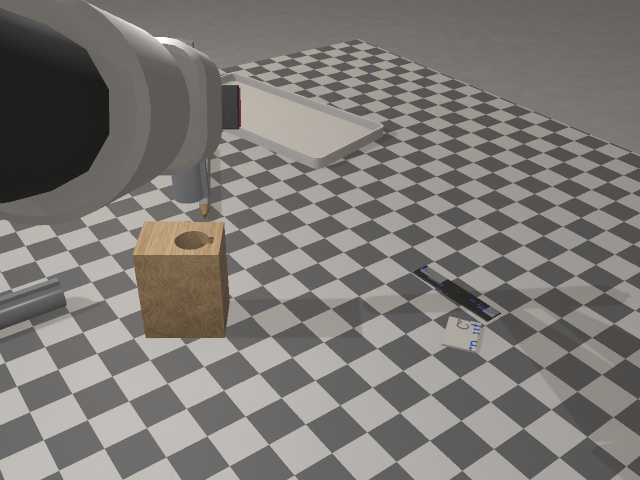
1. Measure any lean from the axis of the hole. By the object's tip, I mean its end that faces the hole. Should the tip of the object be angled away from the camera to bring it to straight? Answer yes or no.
yes

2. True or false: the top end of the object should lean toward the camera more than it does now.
True

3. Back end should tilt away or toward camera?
toward

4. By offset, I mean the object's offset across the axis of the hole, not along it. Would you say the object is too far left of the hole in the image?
No

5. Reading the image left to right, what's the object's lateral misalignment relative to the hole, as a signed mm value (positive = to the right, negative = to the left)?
+1 mm

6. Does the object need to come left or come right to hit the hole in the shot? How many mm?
Left, 1 mm

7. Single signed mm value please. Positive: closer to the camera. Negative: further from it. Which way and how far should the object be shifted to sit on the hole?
15
